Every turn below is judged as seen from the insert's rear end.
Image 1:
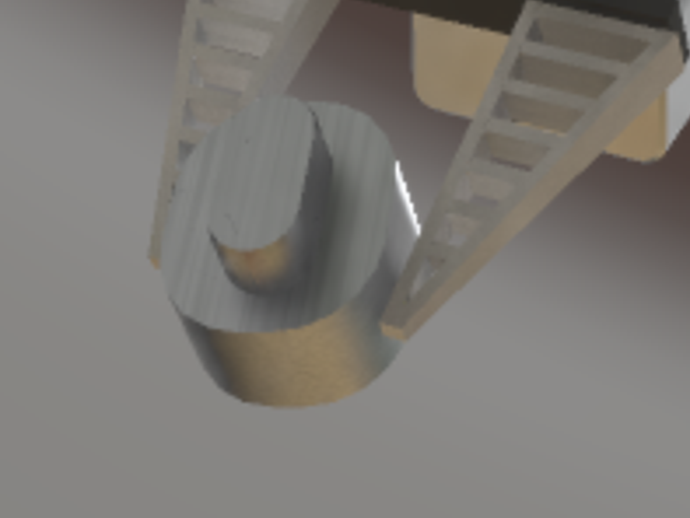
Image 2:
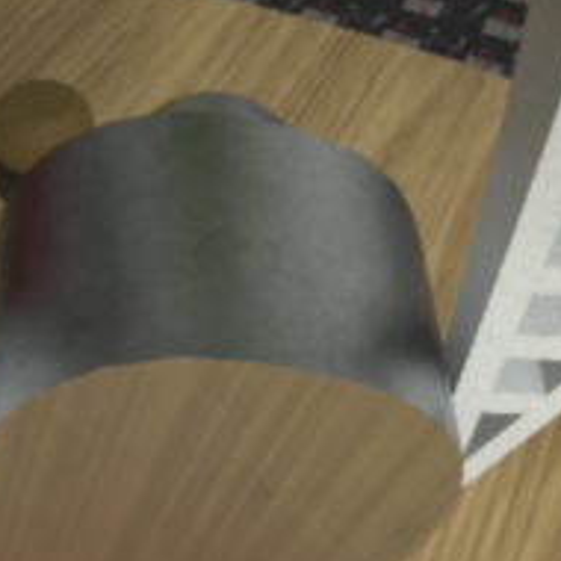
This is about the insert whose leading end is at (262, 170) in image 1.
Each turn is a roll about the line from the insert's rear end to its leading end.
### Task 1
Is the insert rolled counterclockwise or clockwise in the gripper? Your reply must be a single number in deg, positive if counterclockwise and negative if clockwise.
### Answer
-16.8
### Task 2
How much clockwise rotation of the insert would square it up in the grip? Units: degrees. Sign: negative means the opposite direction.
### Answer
-16.8
